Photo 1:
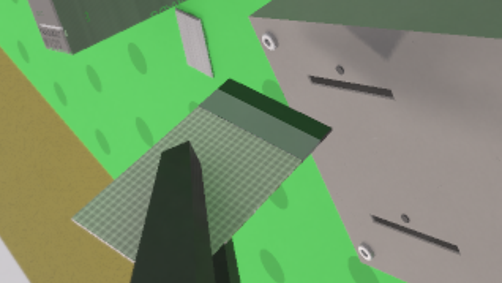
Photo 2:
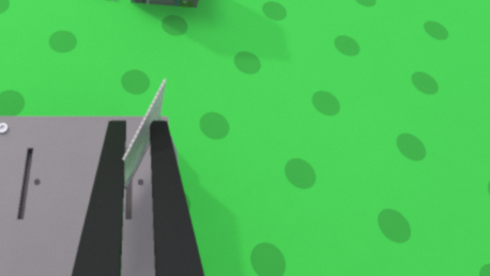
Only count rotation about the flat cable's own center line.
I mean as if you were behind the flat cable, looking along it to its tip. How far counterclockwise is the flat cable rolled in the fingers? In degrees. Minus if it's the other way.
-27.4
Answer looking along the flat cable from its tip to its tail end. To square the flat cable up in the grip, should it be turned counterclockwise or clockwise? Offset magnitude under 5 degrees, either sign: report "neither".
Clockwise
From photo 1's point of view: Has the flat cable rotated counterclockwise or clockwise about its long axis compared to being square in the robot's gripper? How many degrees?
27.4 degrees clockwise
